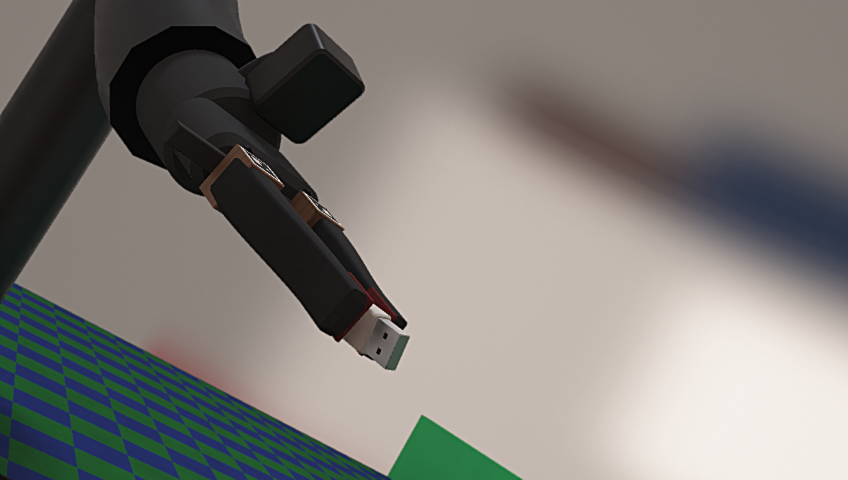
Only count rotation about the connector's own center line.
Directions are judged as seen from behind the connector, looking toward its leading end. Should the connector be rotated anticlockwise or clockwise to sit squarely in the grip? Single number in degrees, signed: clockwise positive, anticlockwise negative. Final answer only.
-16

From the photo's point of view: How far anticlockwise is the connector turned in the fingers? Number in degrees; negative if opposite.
16

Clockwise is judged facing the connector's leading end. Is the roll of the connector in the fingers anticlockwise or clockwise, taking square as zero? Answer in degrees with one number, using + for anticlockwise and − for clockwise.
16
